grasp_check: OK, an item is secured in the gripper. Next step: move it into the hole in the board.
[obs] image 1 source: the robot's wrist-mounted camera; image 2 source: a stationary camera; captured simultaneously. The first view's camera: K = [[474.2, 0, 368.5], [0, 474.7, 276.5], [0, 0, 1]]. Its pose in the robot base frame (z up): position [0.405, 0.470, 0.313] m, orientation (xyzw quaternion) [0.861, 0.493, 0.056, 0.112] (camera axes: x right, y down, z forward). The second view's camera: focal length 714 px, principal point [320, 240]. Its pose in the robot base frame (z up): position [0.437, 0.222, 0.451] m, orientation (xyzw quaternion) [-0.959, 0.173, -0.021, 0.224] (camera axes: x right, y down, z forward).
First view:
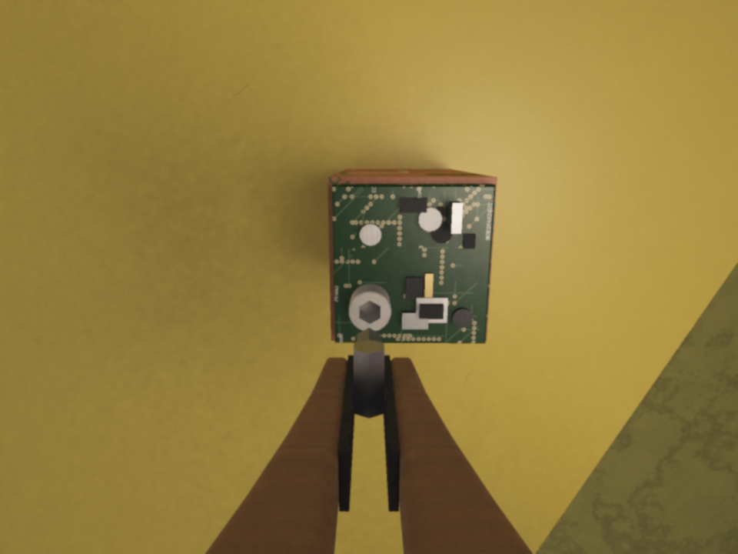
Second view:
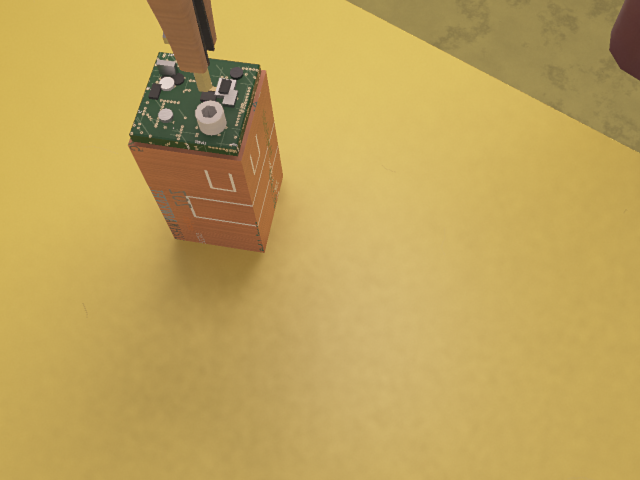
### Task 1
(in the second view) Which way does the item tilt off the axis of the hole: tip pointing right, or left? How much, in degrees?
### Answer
0°
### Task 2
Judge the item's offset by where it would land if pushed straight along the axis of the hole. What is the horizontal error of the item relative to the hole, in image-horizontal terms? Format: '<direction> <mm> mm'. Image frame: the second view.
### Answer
right 1.4 mm
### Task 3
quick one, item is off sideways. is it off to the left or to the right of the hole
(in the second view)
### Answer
to the right
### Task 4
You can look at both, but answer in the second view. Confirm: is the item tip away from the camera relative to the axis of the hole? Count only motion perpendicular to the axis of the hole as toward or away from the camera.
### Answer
No
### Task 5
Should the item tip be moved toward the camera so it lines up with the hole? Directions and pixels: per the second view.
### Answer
No
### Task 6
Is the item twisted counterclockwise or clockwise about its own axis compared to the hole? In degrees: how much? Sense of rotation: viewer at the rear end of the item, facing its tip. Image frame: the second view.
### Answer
0°
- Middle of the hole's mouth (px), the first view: [369, 312]
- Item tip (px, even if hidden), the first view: [368, 339]
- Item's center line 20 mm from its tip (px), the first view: [368, 369]
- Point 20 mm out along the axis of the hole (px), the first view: [369, 334]
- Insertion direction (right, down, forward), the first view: [0.01, -0.25, 0.97]
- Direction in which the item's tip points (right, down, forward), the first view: [0.00, -0.25, 0.97]
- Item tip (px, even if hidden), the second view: [204, 86]
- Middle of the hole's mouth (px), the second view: [209, 111]
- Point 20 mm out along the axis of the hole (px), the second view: [201, 86]
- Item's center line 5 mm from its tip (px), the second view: [202, 79]
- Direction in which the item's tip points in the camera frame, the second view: [0.04, 0.45, 0.89]
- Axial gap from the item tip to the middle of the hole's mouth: 19.9 mm
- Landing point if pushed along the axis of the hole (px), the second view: [212, 112]
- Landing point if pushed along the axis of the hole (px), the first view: [369, 316]
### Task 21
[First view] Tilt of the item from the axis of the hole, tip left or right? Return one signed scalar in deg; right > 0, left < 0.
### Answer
-1
